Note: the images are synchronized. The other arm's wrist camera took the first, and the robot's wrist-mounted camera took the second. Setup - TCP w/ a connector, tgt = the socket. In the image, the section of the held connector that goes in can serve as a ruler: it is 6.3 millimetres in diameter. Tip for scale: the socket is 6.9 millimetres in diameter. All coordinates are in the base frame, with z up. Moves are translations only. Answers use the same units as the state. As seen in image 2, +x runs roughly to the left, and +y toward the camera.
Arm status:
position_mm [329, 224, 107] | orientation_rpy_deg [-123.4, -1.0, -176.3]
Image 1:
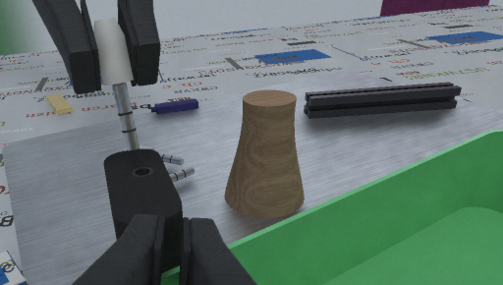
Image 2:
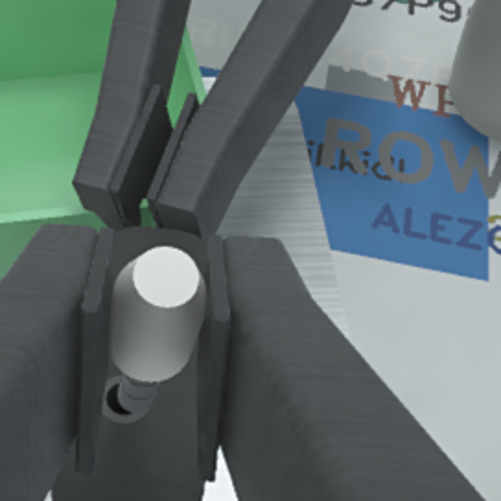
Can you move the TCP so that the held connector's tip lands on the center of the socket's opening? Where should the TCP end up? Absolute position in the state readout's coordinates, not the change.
[331, 220, 98]
